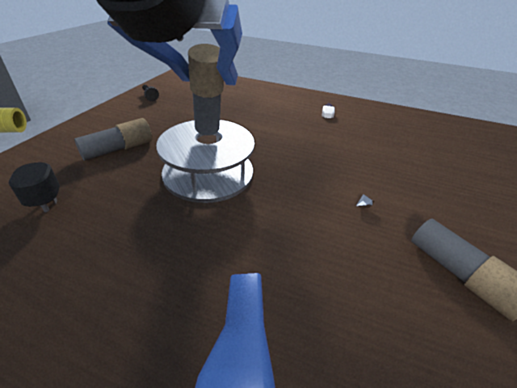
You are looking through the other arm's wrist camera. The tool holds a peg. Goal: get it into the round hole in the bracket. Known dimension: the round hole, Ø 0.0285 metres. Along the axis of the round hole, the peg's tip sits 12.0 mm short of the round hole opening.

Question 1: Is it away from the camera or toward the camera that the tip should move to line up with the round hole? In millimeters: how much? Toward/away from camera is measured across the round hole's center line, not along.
Hard to tell from this view: probably between 8.0 mm toward and 2.0 mm away. I'd look again from closer, or from another side.
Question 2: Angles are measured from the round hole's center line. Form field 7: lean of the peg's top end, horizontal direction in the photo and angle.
Right, 2.4°
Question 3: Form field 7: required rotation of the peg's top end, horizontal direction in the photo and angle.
Left, 2.4°
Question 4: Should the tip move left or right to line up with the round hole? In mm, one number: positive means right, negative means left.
1.2
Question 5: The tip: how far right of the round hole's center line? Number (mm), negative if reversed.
-1.2
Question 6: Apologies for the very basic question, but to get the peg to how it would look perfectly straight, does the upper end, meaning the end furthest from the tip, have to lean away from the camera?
Yes
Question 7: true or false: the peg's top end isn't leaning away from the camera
true
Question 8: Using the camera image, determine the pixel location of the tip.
[207, 126]
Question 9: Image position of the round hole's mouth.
[209, 136]
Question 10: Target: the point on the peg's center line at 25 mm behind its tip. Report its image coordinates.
[207, 108]
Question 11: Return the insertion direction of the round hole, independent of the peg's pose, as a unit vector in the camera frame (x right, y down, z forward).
[-0.03, 0.78, 0.63]
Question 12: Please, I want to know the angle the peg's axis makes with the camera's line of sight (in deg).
48.6
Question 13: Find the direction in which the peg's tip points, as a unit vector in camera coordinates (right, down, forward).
[-0.11, 0.60, 0.79]
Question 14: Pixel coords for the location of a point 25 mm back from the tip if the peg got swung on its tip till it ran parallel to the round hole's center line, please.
[205, 105]
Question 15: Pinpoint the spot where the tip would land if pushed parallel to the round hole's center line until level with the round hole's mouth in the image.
[207, 136]
